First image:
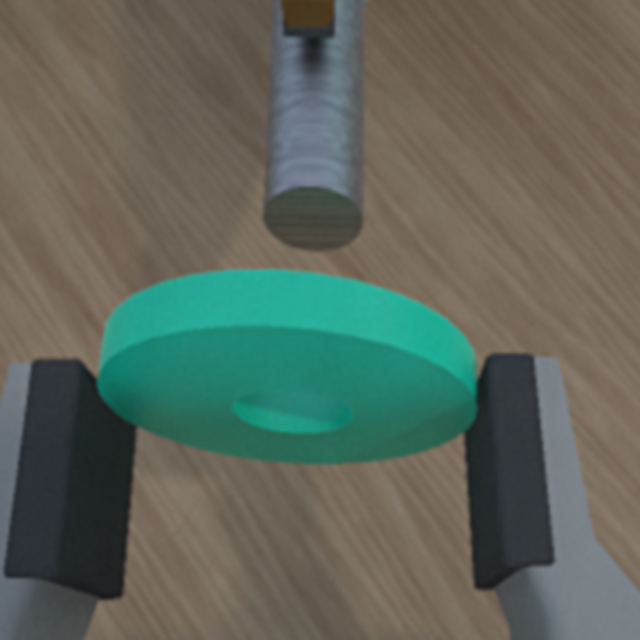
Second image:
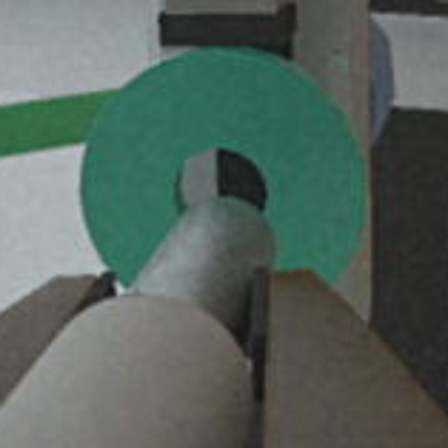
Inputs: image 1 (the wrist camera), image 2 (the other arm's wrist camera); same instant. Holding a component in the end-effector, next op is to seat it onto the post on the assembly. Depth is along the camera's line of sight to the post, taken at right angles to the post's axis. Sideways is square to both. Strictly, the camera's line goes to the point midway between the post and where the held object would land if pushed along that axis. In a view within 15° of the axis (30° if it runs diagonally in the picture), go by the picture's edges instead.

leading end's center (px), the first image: (296, 368)
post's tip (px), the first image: (313, 221)
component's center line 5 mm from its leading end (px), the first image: (294, 401)
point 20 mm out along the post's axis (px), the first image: (310, 333)
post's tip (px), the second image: (223, 248)
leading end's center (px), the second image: (220, 195)
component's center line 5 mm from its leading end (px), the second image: (225, 187)
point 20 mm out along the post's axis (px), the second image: (240, 215)
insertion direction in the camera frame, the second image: [-0.09, 0.17, -0.98]
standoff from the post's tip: 28.2 mm
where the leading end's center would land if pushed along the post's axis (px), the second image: (192, 238)
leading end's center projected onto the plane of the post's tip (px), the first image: (301, 201)

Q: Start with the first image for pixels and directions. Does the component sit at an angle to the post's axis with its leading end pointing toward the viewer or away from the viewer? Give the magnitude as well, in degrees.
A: toward, 1 degree

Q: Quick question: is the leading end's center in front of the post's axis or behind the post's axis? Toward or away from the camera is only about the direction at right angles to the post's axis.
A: in front

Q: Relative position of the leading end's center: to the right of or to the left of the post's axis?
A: left

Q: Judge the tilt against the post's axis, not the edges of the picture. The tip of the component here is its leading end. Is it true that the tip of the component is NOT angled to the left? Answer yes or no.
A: yes

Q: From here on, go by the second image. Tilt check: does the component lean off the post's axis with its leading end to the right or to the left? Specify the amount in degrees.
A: 0 degrees
